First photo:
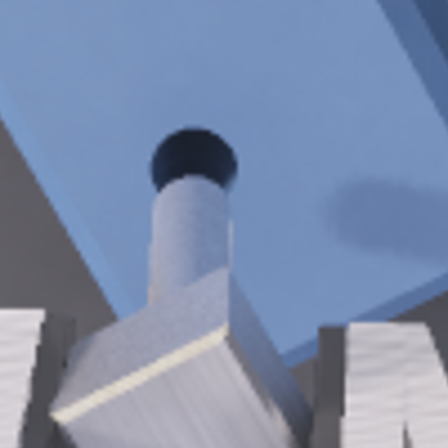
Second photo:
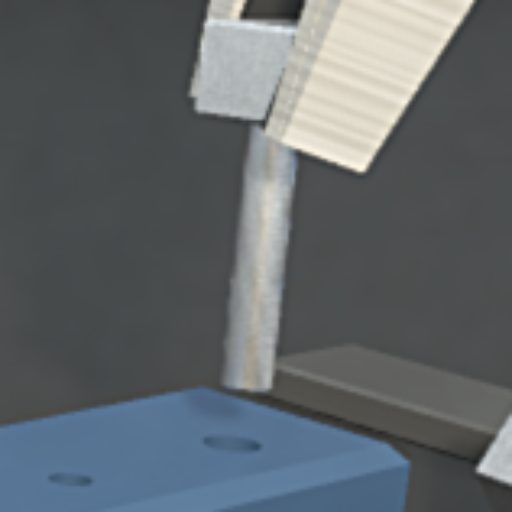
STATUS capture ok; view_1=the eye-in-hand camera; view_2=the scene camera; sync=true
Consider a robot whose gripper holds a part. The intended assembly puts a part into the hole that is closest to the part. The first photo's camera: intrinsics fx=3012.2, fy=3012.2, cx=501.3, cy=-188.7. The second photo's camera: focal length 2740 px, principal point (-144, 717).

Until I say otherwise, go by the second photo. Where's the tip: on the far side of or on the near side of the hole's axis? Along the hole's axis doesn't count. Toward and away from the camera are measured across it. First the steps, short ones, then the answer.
The second photo: tip at (245, 387), hole at (231, 443)
The first photo: tip at (192, 212), hole at (194, 169)
Let g be the gap along the axis, d the offset away from the second photo's camera, and s the offset to the right in the second photo
s ≈ 0.7 mm
In the second photo it looks 5.8 mm out along the axis: 0.96 g + 0.26 d = 5.8
In the first photo it looks 0.5 mm across the axis (right is positive): 0.98 d - 0.21 s = 0.5
Solving: g = 5.9 mm, d = 0.7 mm
Final answer: far side
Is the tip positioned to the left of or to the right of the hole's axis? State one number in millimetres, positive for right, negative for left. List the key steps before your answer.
Tip at (245, 387), hole at (231, 443)
Gap along the axis ≈ 5.8 mm
Pushed straight in, it lands at (238, 442)
Its miss has a component of 7.0 px right
Scale that way ≈ 9.85 px/mm
Offset = 7.0 / 9.85 = 0.7 mm
Final answer: 0.7
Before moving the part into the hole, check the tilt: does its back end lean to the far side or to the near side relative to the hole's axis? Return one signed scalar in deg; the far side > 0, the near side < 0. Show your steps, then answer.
If it were straight, the part would be seen about 76° from end-on
It's seen about 80° from end-on
Its back end leans 80 - 76 = 4° to the far side, so its tip points to the near side
Final answer: 4
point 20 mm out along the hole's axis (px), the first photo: (171, 279)
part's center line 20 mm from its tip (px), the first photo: (189, 335)
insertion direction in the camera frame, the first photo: [-0.03, -0.23, 0.97]
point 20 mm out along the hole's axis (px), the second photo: (254, 250)
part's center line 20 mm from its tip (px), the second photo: (266, 189)
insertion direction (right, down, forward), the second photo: [-0.06, 0.93, 0.37]
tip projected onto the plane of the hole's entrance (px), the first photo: (198, 181)
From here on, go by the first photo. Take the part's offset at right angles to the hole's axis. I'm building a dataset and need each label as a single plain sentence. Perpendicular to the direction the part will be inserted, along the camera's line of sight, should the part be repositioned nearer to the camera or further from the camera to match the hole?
It should be repositioned nearer to the camera.
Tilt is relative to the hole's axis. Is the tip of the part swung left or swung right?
It's swung left.
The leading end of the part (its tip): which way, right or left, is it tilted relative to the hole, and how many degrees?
Left, 4°
